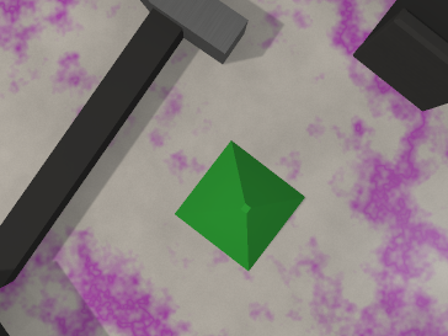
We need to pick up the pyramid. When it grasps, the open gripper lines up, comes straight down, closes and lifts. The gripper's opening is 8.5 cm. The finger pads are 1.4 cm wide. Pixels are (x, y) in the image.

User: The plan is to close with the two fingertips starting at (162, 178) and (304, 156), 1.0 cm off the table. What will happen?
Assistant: It slips out of the fingers as they lift.
